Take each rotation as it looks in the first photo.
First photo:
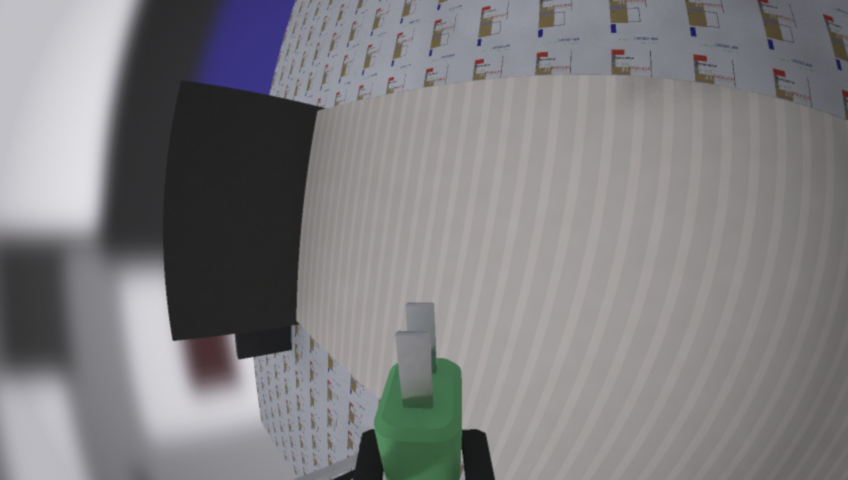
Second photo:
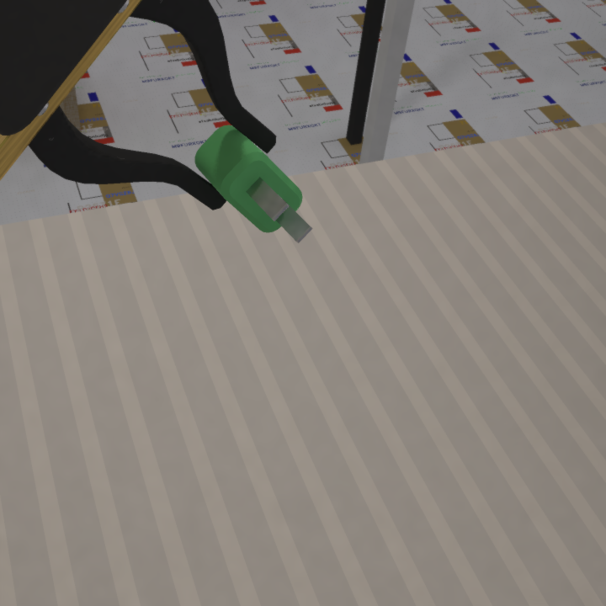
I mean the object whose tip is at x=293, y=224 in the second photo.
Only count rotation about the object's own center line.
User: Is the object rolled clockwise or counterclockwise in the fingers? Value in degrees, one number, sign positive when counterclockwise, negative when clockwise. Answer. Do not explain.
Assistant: -5
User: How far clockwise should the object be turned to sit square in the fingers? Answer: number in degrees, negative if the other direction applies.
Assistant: -5
